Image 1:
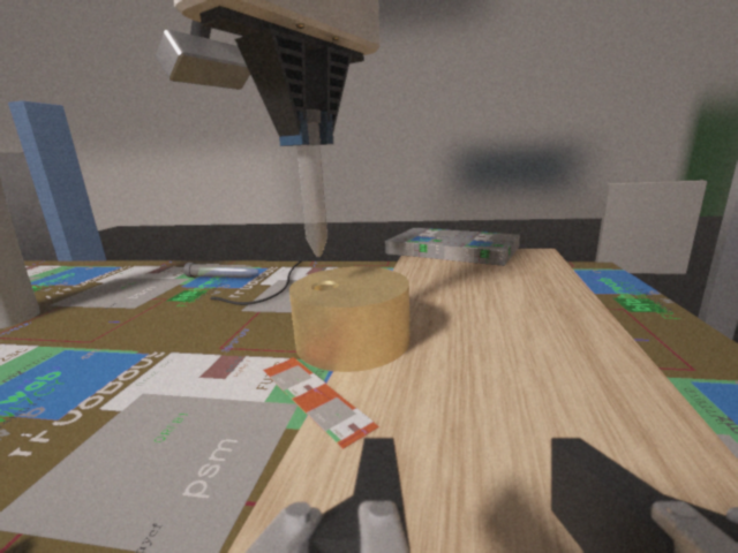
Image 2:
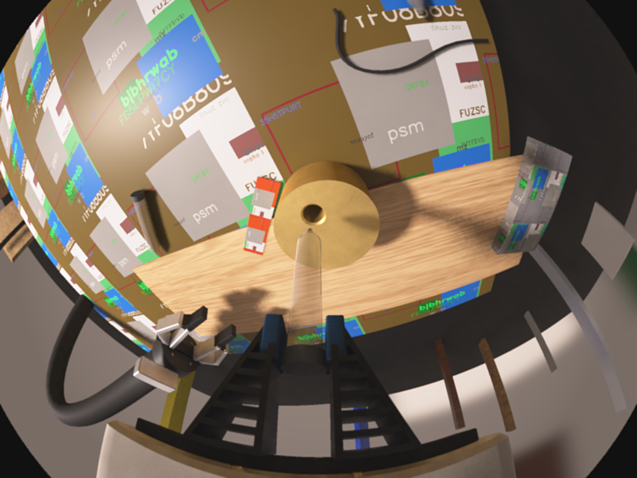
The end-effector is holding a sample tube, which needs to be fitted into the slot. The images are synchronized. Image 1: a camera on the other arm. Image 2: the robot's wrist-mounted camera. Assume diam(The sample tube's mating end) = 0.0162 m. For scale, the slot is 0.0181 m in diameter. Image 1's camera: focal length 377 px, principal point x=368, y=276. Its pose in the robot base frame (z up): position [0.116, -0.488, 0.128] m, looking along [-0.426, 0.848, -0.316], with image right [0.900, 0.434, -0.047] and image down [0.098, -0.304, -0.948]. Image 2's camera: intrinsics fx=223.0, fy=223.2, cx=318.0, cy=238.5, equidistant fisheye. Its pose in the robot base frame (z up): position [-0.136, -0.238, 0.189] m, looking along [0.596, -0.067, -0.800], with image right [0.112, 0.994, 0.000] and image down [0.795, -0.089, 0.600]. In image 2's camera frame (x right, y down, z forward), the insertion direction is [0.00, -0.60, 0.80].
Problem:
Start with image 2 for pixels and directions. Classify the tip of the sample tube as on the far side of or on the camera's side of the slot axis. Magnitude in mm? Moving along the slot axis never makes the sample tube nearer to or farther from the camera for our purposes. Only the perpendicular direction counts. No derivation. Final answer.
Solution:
Camera's side, 1 mm
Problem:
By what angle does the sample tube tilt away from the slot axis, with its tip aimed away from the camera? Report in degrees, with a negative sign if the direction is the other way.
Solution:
0
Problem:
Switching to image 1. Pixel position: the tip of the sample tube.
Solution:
x=318, y=255
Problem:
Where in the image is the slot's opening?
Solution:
x=324, y=285
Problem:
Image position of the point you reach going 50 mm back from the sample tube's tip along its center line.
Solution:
x=312, y=189
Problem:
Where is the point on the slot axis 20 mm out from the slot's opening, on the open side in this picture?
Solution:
x=322, y=261
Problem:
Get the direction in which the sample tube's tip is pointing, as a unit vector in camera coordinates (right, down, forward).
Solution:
[0.05, 0.95, 0.32]
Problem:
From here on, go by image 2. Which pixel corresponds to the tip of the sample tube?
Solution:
x=310, y=230
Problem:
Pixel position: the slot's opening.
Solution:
x=313, y=214
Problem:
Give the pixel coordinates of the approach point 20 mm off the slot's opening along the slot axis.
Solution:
x=312, y=228
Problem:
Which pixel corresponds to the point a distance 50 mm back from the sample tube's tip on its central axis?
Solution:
x=307, y=280
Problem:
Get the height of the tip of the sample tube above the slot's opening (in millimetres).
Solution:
25 mm
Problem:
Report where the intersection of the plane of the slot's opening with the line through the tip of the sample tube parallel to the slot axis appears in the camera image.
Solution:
x=310, y=213
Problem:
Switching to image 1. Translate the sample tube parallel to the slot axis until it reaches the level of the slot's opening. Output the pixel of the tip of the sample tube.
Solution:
x=321, y=286
